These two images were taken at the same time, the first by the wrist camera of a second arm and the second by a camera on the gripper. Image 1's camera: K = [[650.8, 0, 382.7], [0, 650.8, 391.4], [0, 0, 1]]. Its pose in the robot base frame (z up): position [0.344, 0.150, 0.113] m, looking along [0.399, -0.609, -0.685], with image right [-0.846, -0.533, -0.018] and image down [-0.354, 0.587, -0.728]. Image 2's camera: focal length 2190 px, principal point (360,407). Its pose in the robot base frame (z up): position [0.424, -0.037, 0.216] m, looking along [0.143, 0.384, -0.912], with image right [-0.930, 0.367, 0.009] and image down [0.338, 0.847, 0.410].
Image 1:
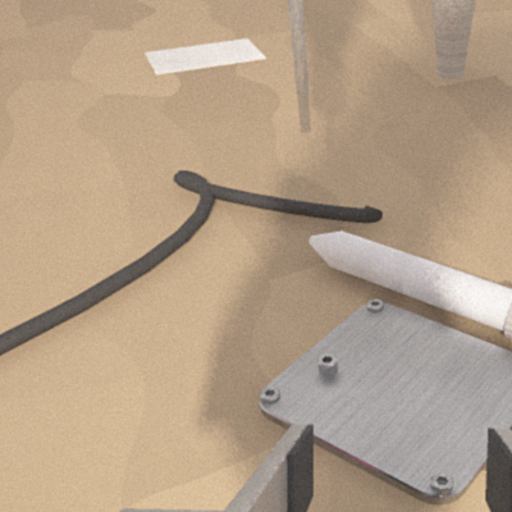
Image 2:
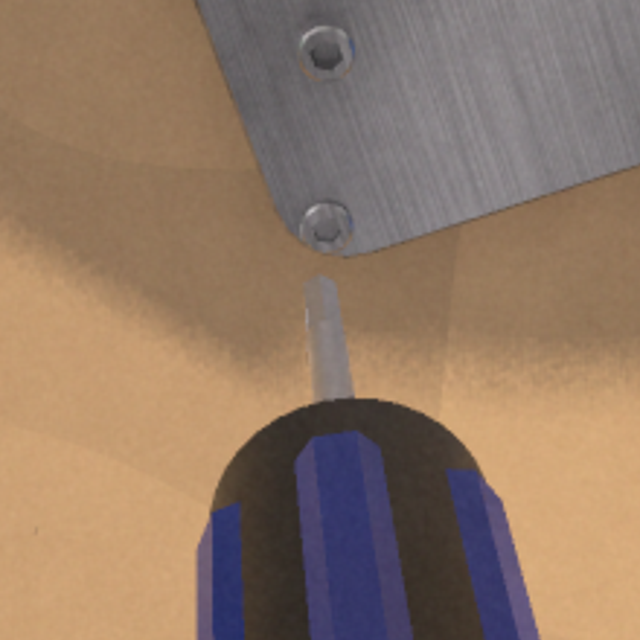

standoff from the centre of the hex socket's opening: 0.075 m
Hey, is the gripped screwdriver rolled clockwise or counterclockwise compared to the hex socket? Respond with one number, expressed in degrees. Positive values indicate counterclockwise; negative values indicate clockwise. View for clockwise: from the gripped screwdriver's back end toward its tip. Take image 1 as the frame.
-18
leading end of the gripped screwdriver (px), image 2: (319,290)
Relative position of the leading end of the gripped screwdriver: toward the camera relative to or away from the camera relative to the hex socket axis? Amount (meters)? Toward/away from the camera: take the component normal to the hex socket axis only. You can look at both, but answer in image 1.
0.000 m
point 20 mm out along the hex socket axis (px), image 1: (322,310)
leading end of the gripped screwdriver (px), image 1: (305,130)
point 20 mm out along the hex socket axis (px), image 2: (325,105)
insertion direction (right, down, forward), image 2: [-0.01, -0.41, 0.91]
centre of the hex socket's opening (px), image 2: (326,55)
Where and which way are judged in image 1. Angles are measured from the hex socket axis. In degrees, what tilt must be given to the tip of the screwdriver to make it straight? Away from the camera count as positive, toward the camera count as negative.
-3°
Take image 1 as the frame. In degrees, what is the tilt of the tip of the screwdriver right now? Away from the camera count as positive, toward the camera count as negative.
+3°
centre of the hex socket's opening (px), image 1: (327,359)
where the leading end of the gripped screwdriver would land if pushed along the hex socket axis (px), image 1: (328,358)
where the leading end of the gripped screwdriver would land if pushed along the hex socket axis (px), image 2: (324,51)
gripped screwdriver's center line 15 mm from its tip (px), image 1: (300,68)
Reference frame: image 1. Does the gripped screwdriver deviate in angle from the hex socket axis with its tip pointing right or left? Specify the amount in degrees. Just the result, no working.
left, 1°
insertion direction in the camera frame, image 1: [0.02, 0.73, 0.69]
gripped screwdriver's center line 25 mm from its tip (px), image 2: (337,420)
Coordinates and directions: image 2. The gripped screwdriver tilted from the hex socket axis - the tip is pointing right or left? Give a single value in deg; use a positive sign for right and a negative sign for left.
-3
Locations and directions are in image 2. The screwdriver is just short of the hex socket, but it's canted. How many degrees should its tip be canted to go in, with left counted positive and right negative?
-3°
